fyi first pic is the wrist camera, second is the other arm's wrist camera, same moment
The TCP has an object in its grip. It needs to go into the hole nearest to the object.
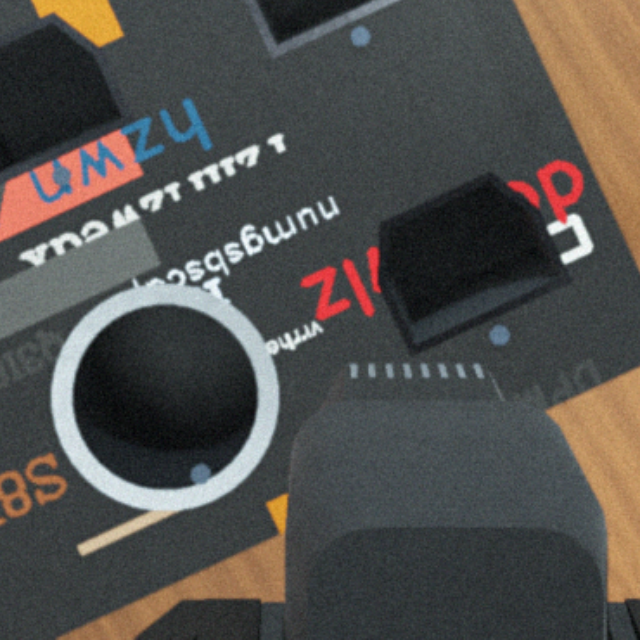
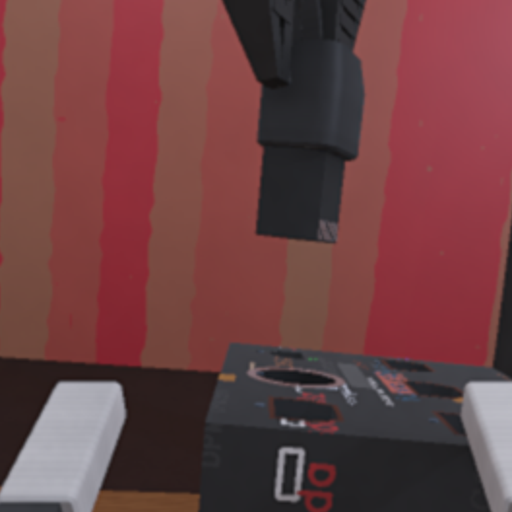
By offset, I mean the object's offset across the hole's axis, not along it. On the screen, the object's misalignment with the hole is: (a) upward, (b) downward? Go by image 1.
(b) downward

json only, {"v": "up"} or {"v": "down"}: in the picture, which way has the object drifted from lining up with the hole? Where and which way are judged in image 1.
{"v": "down"}

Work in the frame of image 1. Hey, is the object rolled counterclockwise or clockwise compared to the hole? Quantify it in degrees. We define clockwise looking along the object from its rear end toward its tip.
Clockwise, 25°

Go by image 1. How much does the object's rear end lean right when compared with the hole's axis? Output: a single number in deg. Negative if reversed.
0

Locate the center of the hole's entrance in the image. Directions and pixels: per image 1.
x=463, y=258

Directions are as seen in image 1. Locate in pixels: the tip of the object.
x=414, y=436

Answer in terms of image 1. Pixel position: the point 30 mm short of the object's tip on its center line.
x=447, y=612

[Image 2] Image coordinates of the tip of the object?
x=299, y=239

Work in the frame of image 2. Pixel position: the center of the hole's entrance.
x=304, y=410

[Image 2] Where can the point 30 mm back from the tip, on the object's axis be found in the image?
x=315, y=80

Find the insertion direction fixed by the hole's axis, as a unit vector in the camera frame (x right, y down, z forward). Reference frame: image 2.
[-0.10, 0.98, 0.19]

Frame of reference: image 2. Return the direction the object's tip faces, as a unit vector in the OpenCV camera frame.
[-0.10, 0.98, 0.19]

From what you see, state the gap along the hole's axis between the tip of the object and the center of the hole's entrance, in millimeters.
32.3 mm

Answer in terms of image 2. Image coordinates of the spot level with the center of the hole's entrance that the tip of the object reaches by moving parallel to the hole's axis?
x=283, y=397

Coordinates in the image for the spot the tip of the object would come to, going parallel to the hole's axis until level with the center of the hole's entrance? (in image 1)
x=394, y=331
